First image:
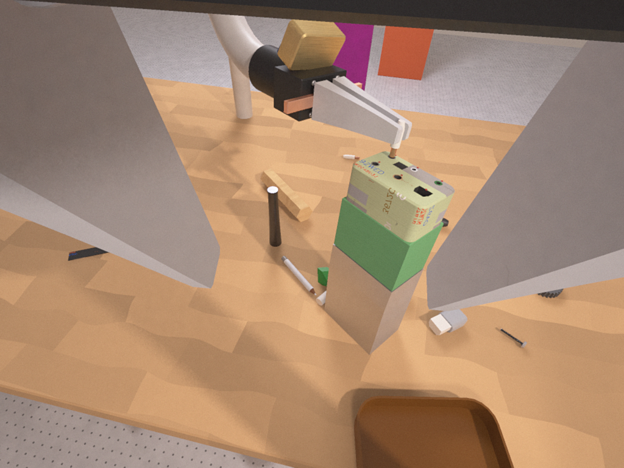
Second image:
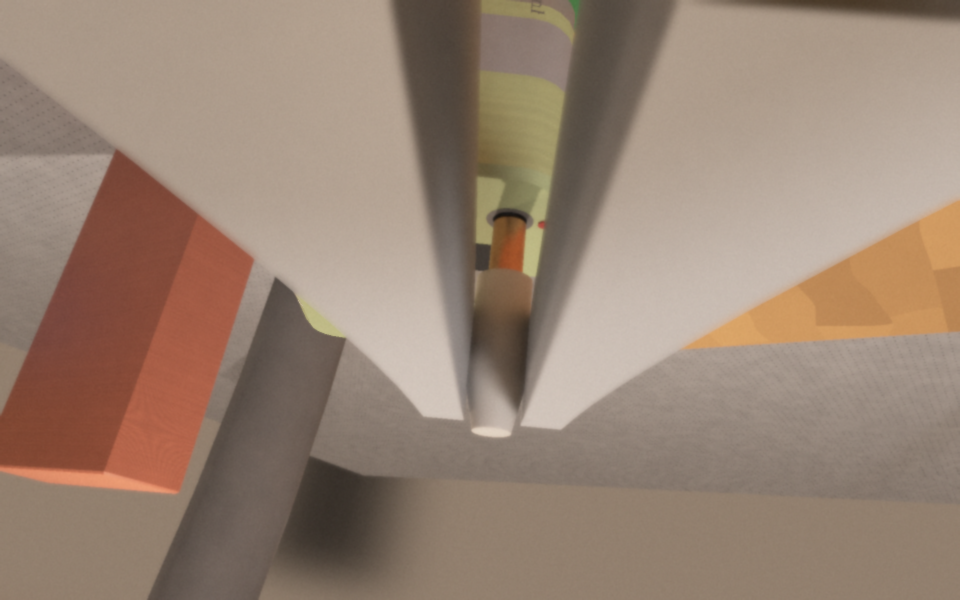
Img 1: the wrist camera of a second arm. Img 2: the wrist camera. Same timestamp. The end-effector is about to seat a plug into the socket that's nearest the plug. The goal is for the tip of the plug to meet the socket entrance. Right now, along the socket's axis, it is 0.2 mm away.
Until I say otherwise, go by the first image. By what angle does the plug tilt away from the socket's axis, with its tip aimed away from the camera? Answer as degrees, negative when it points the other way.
0
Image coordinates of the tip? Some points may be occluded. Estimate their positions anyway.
[391, 156]
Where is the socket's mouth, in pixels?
[391, 157]
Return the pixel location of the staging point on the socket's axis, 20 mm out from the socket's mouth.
[397, 137]
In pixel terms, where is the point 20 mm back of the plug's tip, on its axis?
[397, 137]
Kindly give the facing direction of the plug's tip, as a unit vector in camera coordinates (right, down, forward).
[-0.09, 0.73, 0.68]
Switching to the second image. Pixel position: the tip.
[510, 220]
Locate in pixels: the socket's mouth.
[509, 220]
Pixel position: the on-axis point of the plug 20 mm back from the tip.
[500, 332]
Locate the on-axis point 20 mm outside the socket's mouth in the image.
[499, 332]
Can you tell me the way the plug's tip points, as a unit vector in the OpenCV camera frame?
[0.10, -0.92, 0.39]
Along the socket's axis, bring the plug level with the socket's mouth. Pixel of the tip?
[510, 220]
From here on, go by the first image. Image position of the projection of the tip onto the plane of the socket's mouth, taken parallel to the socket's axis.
[391, 157]
